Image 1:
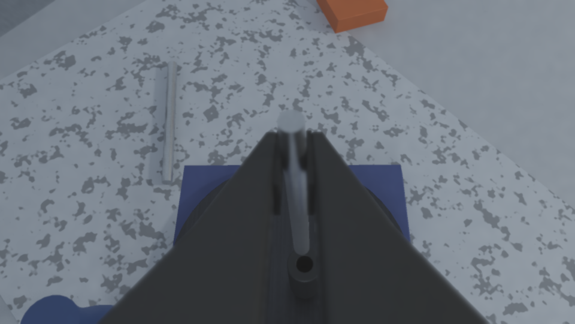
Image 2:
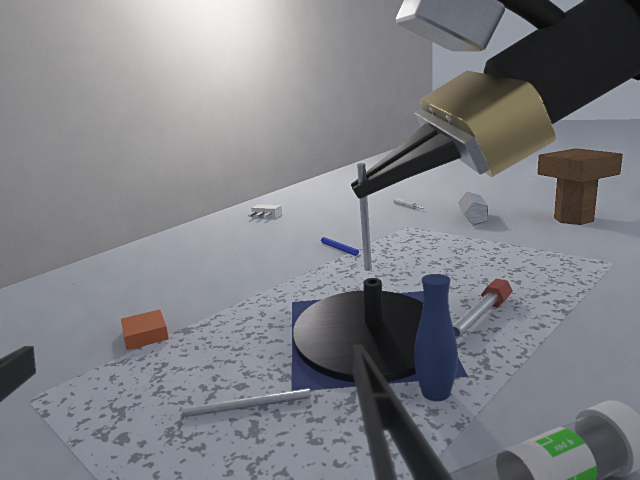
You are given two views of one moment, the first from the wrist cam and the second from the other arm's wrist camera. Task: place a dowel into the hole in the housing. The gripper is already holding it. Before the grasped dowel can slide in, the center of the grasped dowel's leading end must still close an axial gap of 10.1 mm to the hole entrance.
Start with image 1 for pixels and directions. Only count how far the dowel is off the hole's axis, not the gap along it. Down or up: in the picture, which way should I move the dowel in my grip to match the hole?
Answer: down
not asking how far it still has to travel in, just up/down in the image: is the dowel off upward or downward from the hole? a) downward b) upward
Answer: b
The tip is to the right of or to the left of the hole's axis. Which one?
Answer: left
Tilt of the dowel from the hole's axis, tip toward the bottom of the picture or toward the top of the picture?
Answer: down
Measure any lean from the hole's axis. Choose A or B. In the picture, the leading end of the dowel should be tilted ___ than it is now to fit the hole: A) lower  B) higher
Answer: B
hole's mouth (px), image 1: (304, 263)
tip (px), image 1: (301, 247)
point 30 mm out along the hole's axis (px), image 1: (304, 236)
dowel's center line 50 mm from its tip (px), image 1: (295, 176)
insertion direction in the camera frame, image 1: [0.04, 0.47, 0.88]
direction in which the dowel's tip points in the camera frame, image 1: [0.06, 0.49, 0.87]
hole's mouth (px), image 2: (372, 281)
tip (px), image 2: (368, 269)
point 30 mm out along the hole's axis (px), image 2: (371, 240)
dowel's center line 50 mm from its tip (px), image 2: (363, 197)
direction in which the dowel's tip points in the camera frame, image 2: [0.10, 0.91, 0.41]
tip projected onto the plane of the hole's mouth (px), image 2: (368, 282)
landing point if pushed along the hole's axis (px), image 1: (301, 255)
